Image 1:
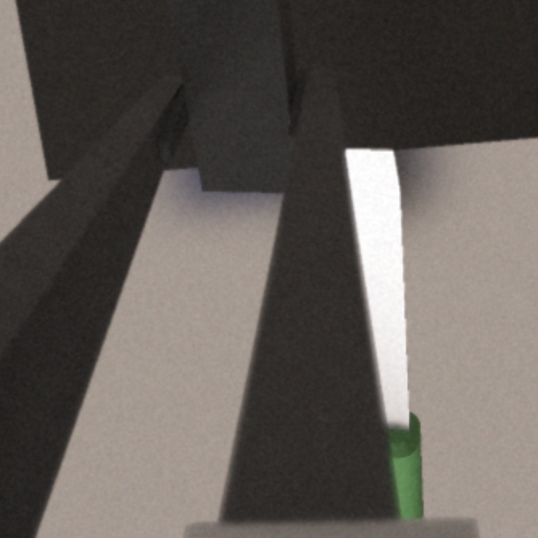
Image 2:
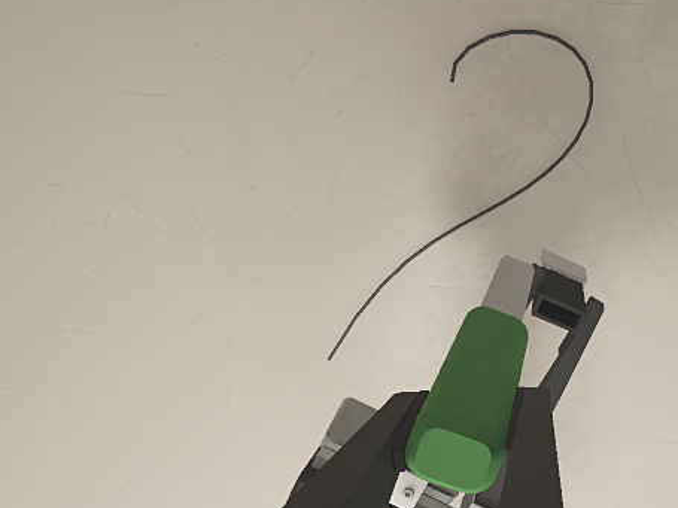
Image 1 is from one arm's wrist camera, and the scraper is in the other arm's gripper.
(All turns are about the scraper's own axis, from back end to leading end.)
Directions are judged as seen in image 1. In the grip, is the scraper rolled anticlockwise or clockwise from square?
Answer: Anticlockwise
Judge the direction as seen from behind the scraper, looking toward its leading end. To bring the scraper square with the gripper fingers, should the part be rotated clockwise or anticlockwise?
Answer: Anticlockwise
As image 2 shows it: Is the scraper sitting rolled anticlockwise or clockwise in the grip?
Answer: Clockwise
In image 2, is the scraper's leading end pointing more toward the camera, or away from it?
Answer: Away
